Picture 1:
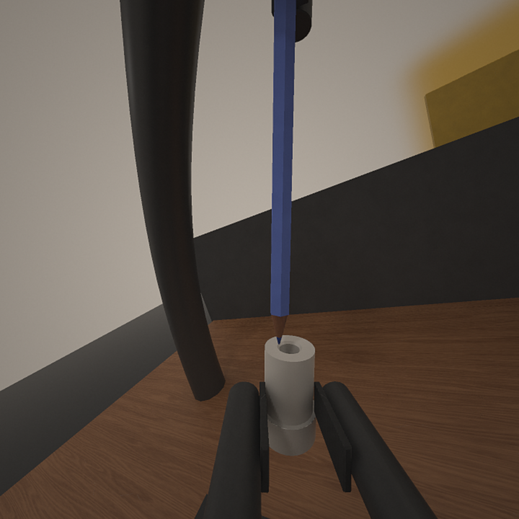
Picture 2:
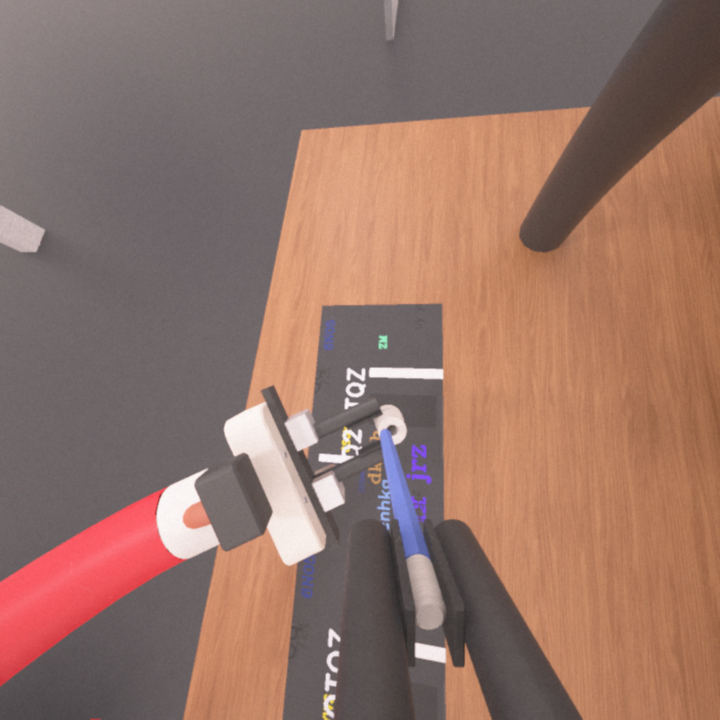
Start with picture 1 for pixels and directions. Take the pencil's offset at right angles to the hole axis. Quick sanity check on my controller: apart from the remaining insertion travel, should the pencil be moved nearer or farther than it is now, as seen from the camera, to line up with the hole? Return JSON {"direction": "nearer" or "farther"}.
{"direction": "farther"}
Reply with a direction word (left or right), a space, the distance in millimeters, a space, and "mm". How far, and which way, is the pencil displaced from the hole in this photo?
left 4.1 mm
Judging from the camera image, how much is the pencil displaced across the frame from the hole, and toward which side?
4.1 mm toward the left
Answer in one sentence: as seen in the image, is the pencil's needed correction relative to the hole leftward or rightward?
Its needed correction is rightward.
